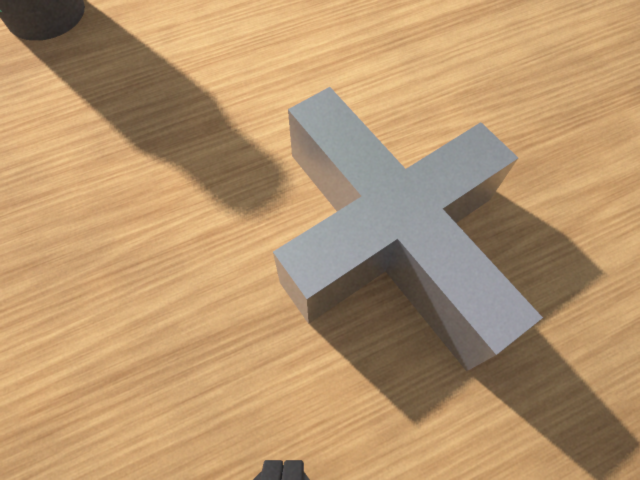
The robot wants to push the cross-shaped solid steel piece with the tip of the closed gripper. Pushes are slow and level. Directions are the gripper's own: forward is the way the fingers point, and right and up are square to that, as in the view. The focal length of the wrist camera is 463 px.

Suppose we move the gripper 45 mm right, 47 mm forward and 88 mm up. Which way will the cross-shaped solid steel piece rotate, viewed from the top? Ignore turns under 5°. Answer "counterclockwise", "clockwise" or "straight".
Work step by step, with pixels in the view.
The push goes from (283, 472) to (412, 179).
In the view, it goes mostly up.
The center of mass is at (395, 222).
The push's line passes through the center of mass.
Pushing up, through the center of mass, slides it with almost no turn.
Answer: straight
